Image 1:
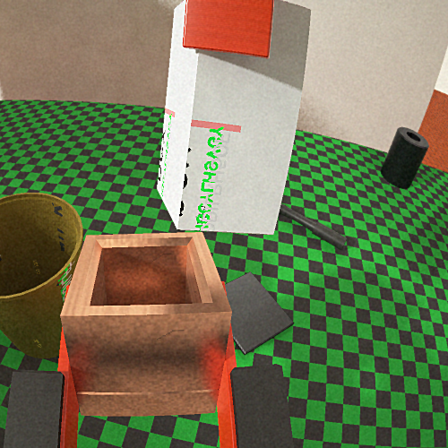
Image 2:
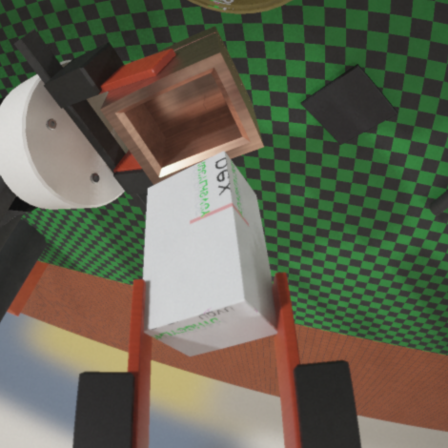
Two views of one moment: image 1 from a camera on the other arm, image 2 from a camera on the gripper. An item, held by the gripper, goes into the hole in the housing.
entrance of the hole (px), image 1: (145, 266)
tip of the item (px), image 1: (209, 209)
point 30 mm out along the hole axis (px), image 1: (141, 157)
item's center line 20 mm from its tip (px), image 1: (221, 132)
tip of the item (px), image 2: (203, 190)
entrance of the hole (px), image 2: (184, 126)
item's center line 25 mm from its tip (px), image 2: (207, 250)
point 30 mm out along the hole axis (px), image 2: (181, 177)
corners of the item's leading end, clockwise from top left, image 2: (147, 187), (224, 150), (256, 194), (185, 224)
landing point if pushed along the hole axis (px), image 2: (202, 163)
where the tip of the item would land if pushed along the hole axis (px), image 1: (206, 266)
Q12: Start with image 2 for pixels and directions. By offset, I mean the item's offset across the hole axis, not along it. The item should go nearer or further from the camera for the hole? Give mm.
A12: Nearer, 15.6 mm.
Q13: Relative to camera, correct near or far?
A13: Near
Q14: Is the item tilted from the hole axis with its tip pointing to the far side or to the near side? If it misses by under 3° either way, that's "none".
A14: near side
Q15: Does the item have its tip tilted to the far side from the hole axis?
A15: no
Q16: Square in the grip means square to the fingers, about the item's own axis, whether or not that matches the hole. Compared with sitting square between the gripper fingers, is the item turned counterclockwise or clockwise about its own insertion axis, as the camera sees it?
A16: Counterclockwise
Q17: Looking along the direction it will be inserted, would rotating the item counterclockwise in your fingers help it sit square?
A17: No
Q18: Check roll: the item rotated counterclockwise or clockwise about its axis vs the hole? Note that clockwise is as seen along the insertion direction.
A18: counterclockwise
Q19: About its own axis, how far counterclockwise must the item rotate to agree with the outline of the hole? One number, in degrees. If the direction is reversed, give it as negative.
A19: -6
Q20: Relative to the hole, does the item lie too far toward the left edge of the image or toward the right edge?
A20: It lies too far toward the right edge.
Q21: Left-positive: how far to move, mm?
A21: 6.8 mm
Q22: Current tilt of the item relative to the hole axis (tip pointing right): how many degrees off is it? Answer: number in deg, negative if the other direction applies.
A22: -3
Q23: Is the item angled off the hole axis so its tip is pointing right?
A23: no
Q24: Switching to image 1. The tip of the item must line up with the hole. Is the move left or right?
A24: left
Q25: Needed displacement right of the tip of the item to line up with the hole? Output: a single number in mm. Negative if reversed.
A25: -17.0
